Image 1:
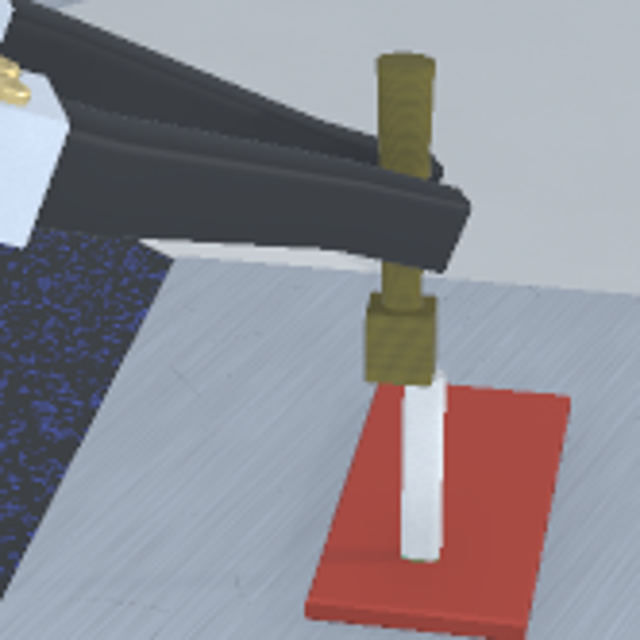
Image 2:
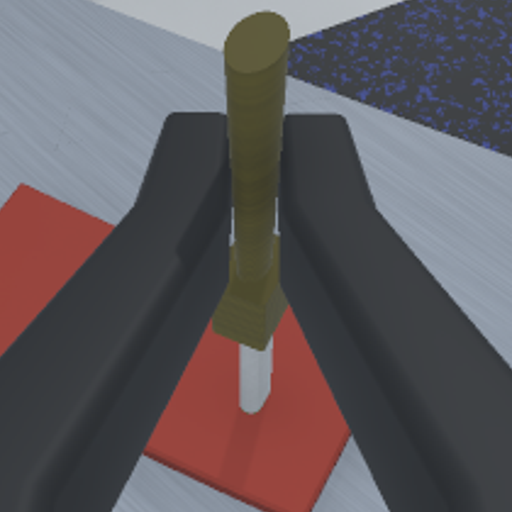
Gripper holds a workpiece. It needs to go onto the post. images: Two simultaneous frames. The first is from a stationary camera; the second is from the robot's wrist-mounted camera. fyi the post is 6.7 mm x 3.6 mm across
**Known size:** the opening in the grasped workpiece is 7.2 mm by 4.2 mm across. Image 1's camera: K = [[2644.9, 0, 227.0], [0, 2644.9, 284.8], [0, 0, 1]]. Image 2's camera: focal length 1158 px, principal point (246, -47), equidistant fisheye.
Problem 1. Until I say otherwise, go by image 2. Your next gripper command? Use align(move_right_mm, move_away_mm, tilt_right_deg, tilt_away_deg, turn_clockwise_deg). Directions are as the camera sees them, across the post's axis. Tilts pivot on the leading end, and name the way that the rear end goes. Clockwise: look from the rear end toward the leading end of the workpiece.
align(0.5, 3.9, 0, 0, 2)
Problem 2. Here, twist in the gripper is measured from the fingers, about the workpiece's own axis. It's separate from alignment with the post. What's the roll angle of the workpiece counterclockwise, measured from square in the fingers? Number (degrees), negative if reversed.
-24
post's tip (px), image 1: (424, 373)
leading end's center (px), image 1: (400, 374)
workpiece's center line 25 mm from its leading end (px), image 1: (403, 235)
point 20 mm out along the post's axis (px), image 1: (427, 263)
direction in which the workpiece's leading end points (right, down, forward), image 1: [0.02, 0.89, 0.46]
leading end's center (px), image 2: (253, 312)
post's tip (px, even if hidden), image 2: (257, 288)
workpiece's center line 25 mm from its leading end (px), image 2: (255, 209)
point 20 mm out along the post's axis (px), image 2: (259, 207)
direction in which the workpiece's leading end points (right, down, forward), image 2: [0.00, 0.74, 0.67]
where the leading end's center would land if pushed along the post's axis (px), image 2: (253, 312)
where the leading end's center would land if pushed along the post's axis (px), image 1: (400, 375)
